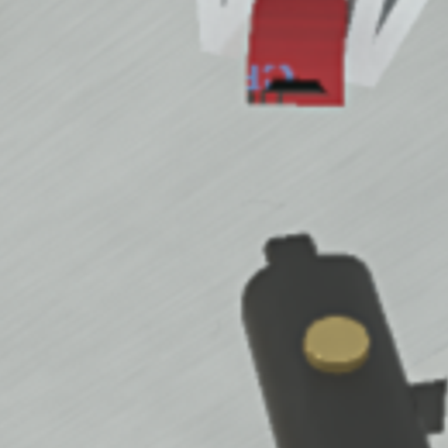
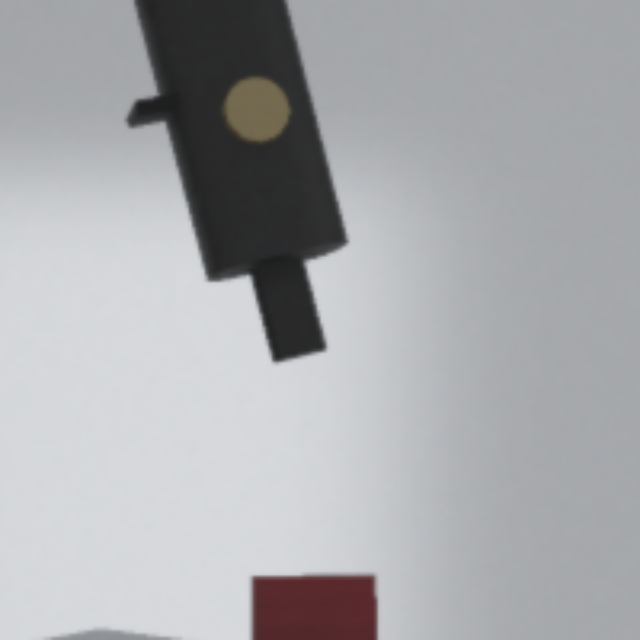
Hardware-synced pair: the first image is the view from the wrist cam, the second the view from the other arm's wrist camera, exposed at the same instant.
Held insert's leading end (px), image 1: [288, 238]
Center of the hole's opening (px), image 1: [295, 86]
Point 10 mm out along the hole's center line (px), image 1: [292, 144]
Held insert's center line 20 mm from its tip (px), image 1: [329, 373]
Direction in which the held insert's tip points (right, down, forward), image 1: [-0.25, -0.70, 0.67]
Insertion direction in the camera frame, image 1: [-0.01, -0.72, 0.70]
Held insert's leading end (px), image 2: [301, 356]
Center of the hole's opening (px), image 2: [313, 575]
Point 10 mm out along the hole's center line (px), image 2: [311, 471]
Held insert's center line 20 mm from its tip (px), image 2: [250, 156]
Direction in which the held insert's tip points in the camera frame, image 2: [0.25, 0.97, 0.05]
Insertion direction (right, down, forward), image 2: [0.02, 1.00, -0.02]
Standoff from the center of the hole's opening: 21.3 mm
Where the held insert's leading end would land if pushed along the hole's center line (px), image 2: [305, 575]
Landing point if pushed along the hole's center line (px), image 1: [295, 110]
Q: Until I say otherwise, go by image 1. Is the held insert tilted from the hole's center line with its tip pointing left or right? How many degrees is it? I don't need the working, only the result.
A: 14° left
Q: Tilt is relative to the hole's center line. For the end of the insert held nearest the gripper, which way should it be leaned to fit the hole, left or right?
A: left
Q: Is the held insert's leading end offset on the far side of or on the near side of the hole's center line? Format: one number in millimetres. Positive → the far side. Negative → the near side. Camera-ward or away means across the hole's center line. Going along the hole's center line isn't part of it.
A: 3.5
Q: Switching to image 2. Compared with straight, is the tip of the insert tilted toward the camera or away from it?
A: The tip is tilted 4° away from the camera.
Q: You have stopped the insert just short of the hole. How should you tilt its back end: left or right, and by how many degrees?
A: Right, 14°
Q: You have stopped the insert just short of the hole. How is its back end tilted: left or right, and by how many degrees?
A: Left, 14°
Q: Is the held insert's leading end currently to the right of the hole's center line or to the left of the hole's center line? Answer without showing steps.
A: Left
